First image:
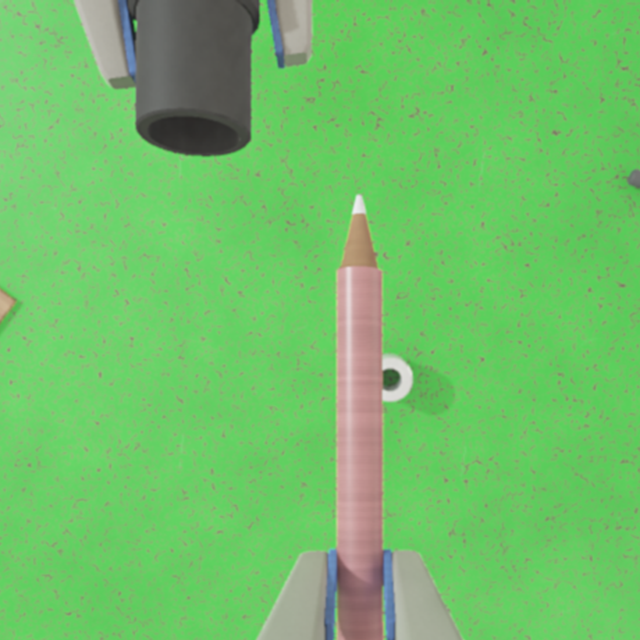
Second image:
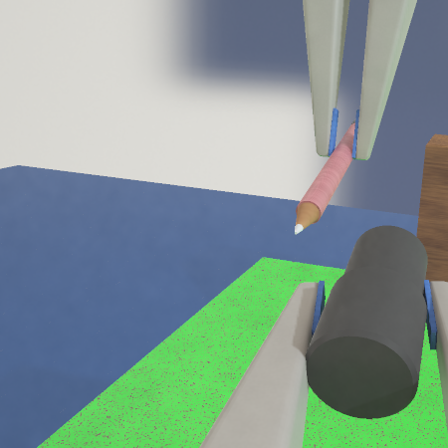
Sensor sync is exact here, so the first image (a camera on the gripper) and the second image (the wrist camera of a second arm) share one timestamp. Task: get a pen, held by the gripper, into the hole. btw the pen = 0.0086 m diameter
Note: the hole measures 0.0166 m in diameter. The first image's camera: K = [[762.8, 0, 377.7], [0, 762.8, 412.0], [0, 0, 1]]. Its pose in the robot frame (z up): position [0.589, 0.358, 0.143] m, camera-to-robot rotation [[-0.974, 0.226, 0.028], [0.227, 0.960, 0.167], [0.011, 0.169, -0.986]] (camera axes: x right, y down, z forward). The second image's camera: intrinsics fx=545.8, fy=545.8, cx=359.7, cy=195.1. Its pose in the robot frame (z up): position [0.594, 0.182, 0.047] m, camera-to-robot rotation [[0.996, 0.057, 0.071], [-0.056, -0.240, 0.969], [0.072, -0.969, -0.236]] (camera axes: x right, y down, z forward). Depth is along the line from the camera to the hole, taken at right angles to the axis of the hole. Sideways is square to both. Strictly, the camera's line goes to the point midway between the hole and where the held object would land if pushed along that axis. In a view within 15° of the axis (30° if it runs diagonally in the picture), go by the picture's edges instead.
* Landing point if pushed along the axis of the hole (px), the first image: [359, 141]
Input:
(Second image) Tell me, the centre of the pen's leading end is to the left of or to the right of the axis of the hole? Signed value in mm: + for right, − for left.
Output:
-28.1
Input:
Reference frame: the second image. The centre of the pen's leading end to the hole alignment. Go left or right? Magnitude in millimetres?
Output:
28.1 mm right
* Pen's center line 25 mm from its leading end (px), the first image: [359, 329]
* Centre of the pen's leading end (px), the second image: [295, 233]
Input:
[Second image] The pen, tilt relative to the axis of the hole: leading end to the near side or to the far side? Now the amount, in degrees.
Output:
1° to the near side
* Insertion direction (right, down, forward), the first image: [0.00, -1.00, 0.05]
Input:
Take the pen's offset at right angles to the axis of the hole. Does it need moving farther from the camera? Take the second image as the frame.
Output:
No.
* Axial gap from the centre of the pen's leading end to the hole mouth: 10.5 mm
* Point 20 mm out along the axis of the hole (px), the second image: [398, 223]
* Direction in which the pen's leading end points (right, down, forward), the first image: [0.00, -1.00, 0.03]
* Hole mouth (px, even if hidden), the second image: [390, 257]
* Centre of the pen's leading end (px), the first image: [359, 195]
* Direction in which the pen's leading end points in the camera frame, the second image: [-0.18, 0.41, -0.89]
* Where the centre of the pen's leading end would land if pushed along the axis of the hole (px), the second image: [285, 250]
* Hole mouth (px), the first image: [194, 135]
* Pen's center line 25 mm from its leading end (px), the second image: [316, 199]
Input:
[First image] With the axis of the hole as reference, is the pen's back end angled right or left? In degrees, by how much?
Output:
0°
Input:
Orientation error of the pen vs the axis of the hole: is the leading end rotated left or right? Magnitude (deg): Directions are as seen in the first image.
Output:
0°
